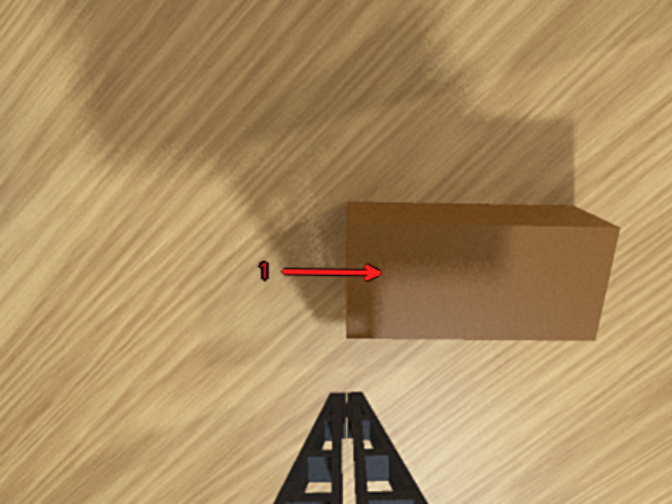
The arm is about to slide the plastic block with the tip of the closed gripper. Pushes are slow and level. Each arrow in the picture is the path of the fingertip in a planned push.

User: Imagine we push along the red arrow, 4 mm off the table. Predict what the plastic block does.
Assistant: It slides along with almost no turn.
